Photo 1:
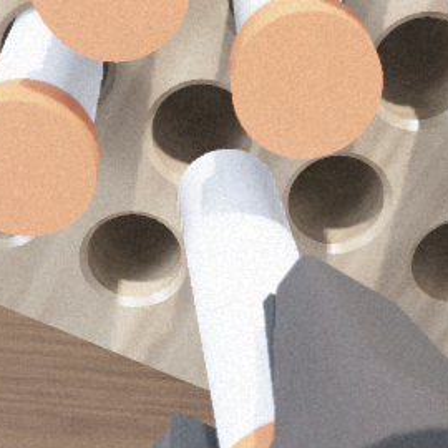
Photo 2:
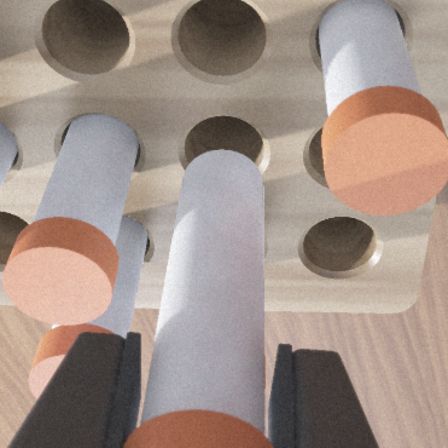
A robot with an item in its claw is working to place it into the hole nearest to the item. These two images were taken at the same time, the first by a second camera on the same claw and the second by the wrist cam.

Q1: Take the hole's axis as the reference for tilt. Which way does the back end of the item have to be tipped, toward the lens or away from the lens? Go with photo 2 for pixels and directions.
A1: Away from the lens
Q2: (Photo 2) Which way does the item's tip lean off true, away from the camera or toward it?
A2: Away
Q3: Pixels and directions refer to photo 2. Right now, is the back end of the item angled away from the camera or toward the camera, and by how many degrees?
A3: Toward the camera, 6 degrees
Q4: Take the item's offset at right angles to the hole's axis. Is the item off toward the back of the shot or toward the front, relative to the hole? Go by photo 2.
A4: Toward the front
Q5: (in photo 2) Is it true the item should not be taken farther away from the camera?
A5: No
